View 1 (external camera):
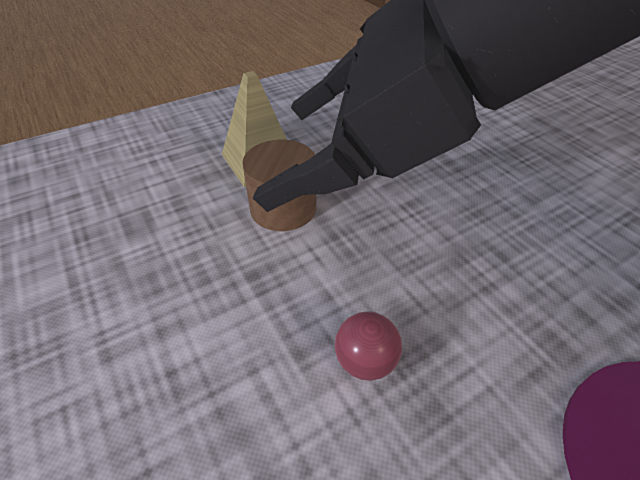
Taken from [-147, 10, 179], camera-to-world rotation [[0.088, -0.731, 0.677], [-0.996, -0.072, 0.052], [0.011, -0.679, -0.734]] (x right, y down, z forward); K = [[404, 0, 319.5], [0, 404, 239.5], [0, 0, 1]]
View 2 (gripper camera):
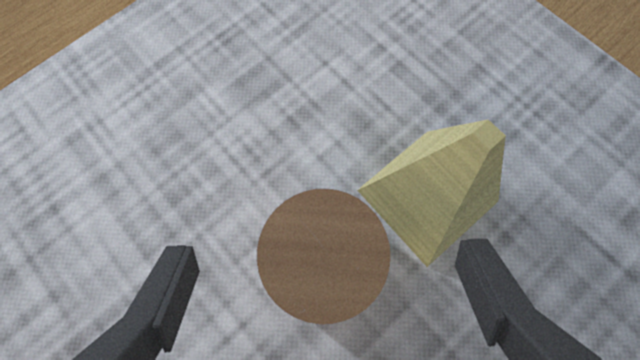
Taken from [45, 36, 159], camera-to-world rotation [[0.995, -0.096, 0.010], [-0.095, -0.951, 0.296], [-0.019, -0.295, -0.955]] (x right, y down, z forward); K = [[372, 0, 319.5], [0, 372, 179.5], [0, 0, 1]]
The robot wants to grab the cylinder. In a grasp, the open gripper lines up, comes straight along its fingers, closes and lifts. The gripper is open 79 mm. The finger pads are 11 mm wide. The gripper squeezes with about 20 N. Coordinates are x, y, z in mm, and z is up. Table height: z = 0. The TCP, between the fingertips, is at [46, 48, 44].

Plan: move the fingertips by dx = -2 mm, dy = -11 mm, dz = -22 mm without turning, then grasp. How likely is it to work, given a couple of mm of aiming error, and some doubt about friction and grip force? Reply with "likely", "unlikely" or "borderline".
borderline
